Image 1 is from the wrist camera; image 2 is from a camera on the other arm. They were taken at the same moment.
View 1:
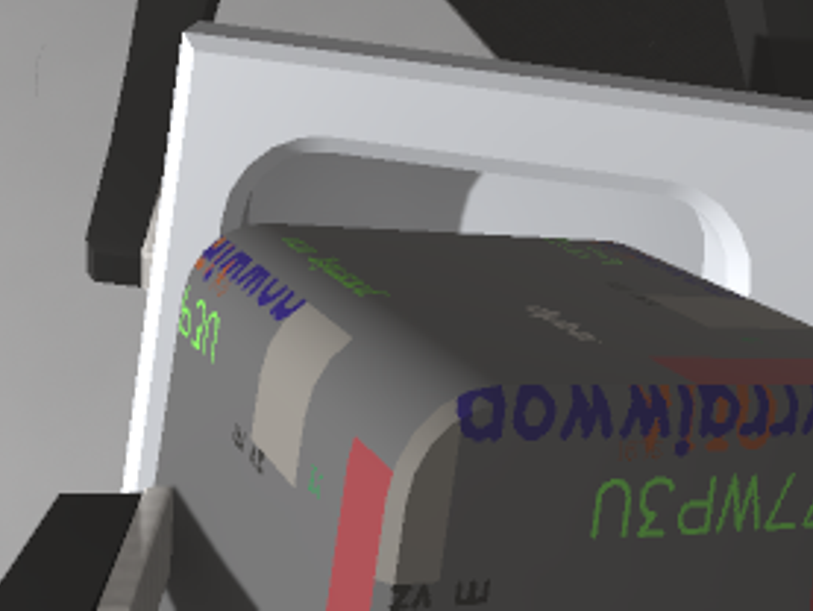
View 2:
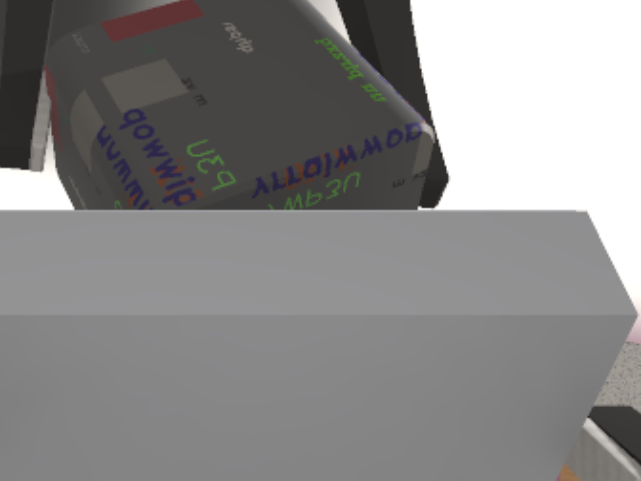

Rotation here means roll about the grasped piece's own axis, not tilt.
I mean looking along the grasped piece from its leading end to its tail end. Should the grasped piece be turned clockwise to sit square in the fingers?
Yes
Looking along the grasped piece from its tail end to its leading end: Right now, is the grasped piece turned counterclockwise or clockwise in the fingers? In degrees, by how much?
Clockwise, 9 degrees
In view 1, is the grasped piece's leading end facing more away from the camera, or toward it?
Away
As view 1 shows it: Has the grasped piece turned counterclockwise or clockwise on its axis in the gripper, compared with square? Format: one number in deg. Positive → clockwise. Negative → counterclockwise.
9
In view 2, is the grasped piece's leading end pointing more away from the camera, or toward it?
Toward
